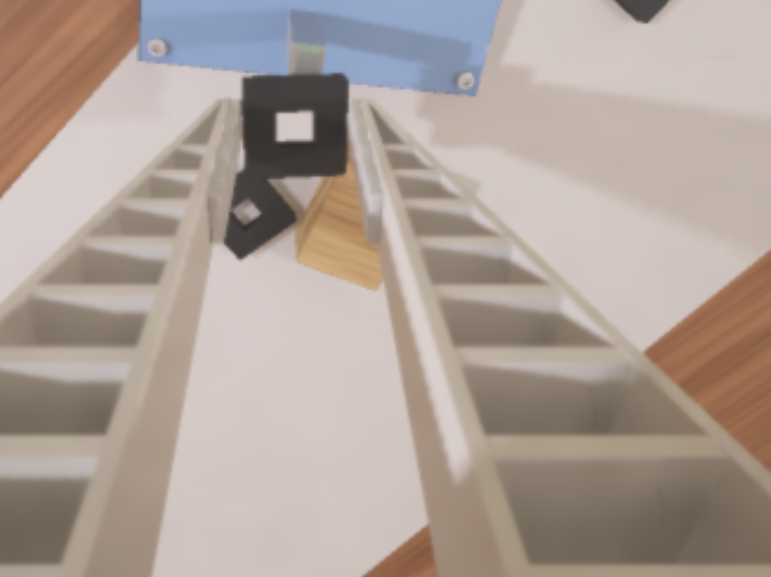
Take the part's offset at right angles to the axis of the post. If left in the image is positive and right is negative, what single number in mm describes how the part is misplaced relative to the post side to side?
+4.6 mm
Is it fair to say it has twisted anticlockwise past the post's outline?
Yes
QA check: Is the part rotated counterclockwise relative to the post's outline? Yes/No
Yes
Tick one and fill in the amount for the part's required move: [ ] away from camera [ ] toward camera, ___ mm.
Toward camera, 14.5 mm
